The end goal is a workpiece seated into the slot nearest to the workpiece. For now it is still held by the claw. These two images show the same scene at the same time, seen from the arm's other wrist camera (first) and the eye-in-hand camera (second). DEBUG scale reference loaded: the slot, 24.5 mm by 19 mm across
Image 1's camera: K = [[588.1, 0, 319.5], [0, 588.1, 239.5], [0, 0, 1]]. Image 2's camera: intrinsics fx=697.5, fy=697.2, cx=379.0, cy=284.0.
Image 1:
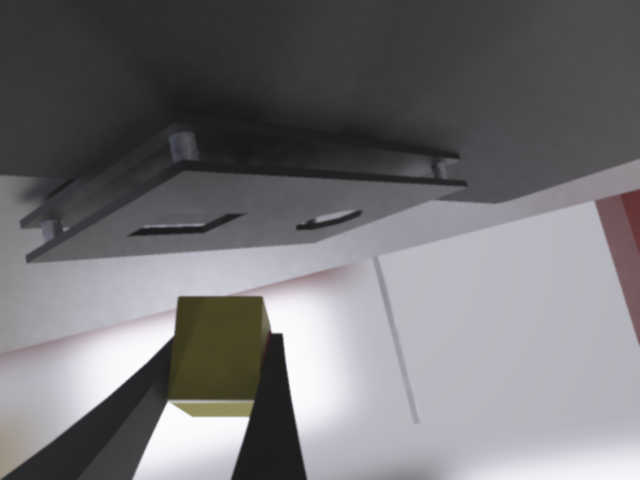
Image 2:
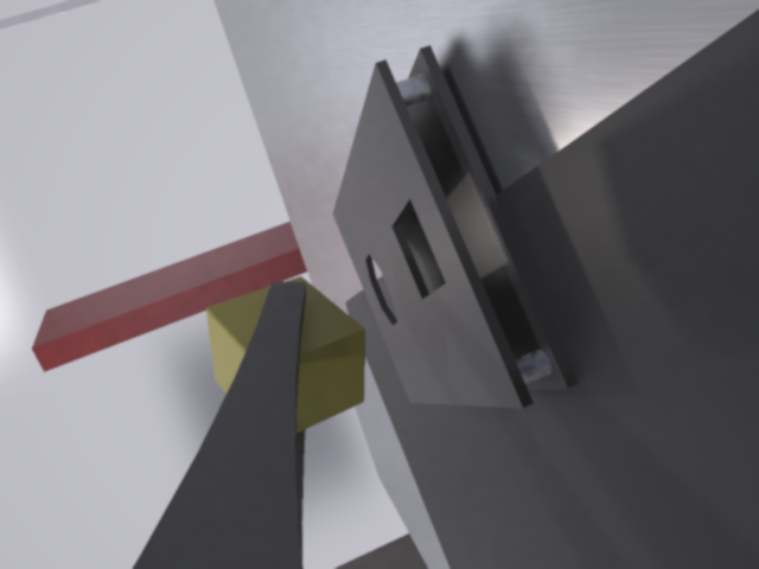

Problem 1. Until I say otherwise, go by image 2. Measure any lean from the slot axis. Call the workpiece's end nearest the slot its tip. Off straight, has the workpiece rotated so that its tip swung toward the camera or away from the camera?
Away from the camera

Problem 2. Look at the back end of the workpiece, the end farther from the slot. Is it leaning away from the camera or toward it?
Toward it

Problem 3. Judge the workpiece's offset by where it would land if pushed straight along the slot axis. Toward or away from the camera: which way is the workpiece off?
Toward the camera

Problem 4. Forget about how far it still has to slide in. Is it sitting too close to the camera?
Yes

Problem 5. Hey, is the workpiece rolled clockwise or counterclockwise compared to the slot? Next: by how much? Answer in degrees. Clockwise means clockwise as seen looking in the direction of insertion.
clockwise, 43.6°

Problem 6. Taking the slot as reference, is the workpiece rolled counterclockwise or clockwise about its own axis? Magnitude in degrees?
clockwise, 43.6°
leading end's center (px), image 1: (228, 311)
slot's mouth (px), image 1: (187, 224)
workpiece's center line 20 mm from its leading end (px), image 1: (222, 399)
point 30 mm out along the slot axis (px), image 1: (211, 341)
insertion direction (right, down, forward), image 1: [-0.23, -0.96, 0.14]
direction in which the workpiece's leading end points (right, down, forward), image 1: [0.00, -0.92, 0.40]
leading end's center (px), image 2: (333, 337)
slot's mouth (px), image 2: (416, 252)
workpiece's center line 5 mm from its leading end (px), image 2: (312, 345)
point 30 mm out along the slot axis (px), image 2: (289, 301)
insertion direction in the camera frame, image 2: [0.91, -0.36, 0.19]
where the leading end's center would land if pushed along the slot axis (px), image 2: (436, 295)
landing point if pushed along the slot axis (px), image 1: (207, 212)

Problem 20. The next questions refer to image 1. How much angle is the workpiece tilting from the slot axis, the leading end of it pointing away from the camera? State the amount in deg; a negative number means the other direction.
+13.5

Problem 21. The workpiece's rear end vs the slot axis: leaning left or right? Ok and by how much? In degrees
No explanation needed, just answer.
left, 15.1°

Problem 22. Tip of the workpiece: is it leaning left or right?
Right.
